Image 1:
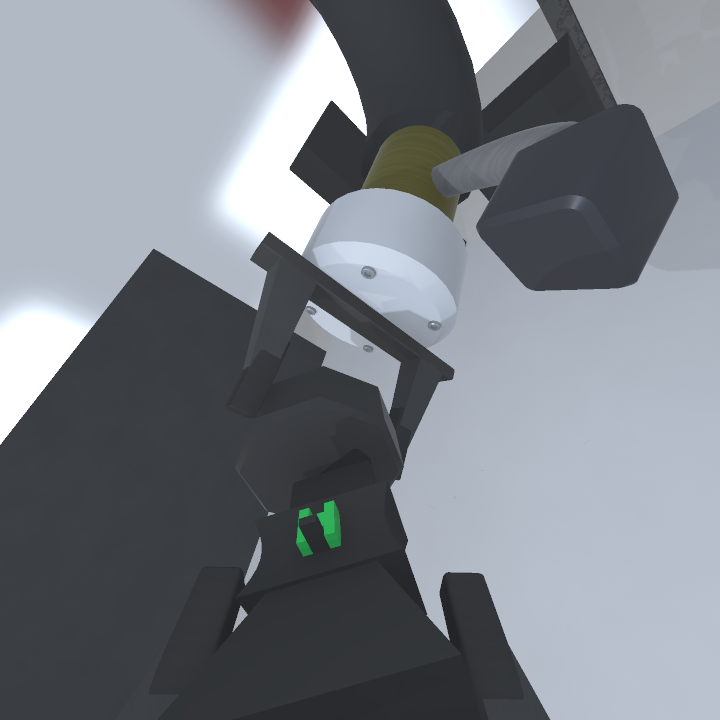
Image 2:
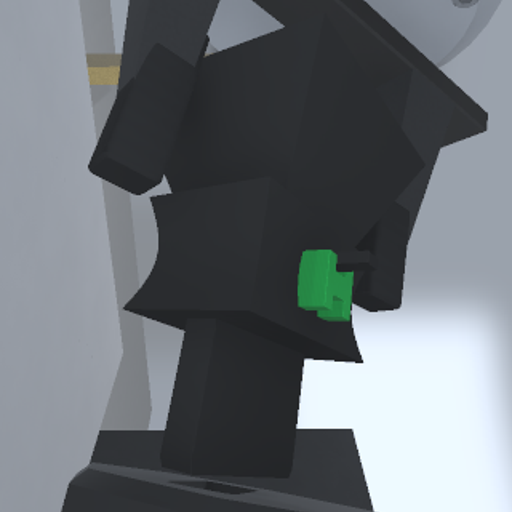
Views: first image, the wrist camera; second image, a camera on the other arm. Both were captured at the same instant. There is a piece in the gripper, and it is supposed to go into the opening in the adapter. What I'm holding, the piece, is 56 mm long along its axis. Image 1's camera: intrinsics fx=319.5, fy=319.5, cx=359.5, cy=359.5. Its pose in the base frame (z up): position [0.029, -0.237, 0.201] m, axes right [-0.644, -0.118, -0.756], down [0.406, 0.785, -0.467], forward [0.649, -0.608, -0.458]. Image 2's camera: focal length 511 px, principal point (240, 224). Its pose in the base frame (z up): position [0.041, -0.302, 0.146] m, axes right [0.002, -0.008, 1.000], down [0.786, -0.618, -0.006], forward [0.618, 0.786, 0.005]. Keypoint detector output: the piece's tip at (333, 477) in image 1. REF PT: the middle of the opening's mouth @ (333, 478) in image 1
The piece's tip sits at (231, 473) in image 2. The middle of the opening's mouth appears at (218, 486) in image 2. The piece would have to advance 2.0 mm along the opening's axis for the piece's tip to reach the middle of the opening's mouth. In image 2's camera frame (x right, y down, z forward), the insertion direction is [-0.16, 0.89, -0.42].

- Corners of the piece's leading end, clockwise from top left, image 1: (294, 482), (367, 460), (371, 472), (300, 493)
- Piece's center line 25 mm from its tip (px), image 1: (335, 554)
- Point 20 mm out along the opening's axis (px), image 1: (331, 538)
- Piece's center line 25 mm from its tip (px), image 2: (257, 298)
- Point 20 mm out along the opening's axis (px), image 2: (241, 346)
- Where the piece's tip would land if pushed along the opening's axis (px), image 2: (228, 489)
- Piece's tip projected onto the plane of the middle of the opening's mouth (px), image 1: (333, 472)
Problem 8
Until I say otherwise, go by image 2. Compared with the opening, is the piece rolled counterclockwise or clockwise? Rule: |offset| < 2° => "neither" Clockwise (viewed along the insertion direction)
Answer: Clockwise
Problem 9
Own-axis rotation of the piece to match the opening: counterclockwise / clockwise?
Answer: Counterclockwise
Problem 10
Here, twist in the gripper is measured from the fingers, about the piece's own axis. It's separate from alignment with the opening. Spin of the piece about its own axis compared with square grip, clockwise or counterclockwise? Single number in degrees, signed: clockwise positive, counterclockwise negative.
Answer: -19
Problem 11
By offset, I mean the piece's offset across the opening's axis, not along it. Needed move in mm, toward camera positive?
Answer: -2.4 mm
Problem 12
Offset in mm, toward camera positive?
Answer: 2.4 mm
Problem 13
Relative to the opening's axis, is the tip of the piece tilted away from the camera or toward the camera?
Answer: Away
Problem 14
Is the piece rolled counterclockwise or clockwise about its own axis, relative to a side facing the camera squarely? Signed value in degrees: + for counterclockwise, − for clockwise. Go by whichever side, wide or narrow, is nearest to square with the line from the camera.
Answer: -36
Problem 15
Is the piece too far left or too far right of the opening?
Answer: right
